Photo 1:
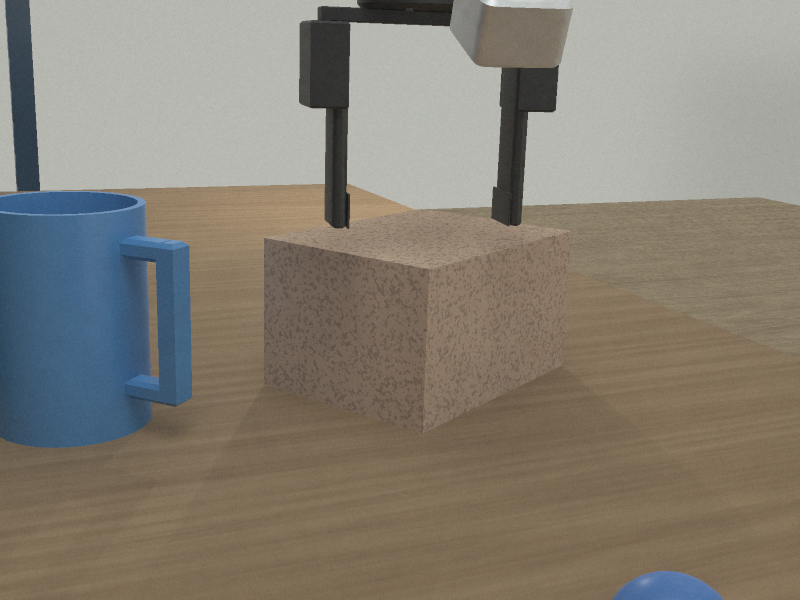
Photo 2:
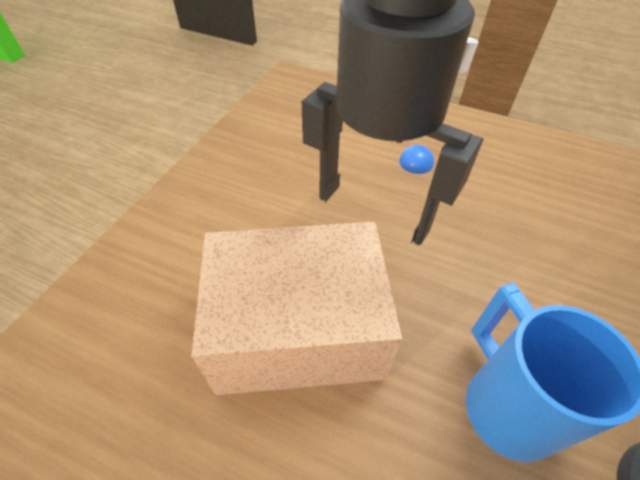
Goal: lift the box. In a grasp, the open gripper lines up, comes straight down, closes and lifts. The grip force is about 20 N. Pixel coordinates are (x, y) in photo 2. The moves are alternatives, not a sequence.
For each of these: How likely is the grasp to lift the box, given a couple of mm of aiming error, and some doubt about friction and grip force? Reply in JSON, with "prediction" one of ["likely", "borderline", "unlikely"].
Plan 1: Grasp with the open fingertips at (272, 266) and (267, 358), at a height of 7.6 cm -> {"prediction": "unlikely"}
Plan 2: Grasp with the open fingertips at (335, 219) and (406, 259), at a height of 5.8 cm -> {"prediction": "unlikely"}
